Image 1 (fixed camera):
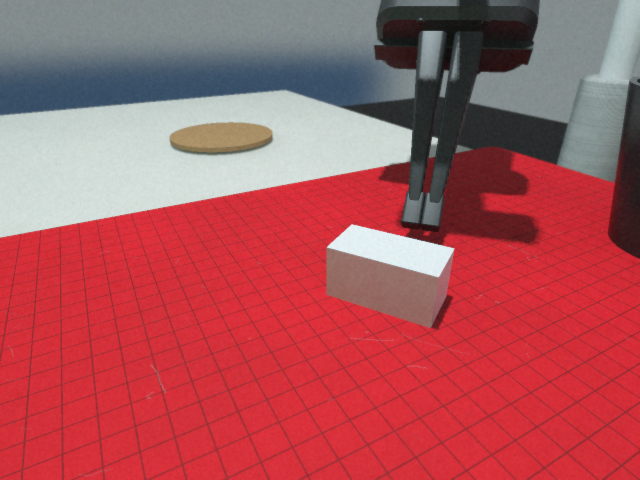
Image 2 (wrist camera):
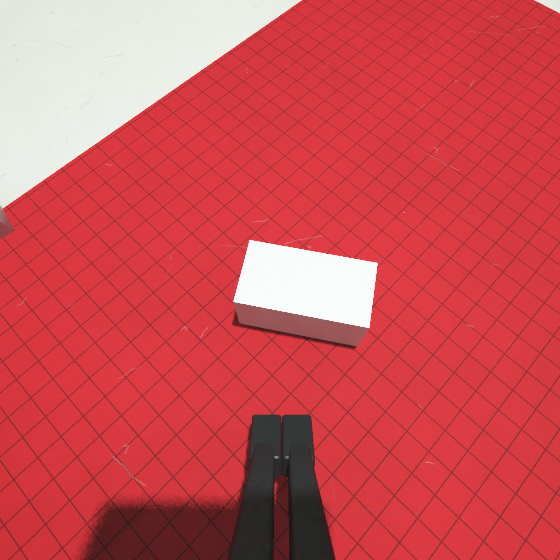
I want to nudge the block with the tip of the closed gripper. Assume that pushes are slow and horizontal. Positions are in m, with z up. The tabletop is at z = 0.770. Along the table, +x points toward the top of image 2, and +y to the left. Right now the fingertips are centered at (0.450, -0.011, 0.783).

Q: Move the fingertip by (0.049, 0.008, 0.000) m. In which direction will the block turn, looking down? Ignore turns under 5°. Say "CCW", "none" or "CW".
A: CW

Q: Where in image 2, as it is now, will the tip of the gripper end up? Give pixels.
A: (260, 283)

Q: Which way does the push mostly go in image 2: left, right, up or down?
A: up
